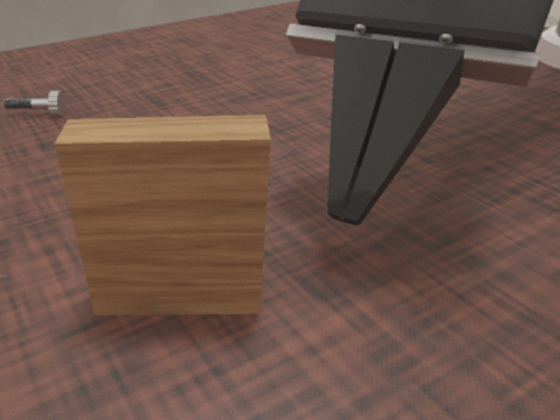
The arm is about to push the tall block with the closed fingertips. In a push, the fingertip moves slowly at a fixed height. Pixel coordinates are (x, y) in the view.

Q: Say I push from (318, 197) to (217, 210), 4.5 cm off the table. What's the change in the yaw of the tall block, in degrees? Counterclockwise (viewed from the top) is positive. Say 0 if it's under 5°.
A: 0
